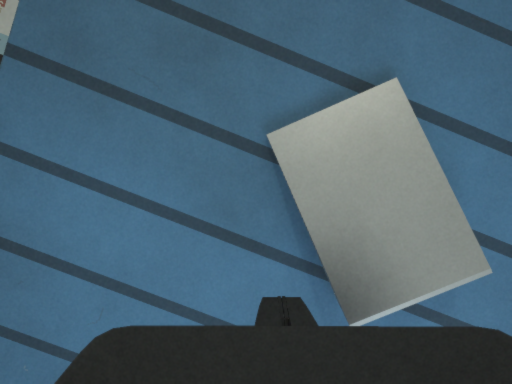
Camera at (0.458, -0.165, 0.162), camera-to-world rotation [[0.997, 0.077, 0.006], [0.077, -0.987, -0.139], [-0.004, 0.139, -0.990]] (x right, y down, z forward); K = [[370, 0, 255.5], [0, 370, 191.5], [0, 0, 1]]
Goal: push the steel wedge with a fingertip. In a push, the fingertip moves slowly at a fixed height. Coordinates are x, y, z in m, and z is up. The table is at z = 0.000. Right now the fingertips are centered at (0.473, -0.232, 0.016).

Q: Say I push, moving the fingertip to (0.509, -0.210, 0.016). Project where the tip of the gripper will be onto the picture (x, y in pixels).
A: (371, 259)

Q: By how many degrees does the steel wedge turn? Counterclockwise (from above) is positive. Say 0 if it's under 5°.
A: 16

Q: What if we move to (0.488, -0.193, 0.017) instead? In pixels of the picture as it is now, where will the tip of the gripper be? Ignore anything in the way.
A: (326, 215)

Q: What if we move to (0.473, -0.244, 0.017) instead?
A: (278, 332)
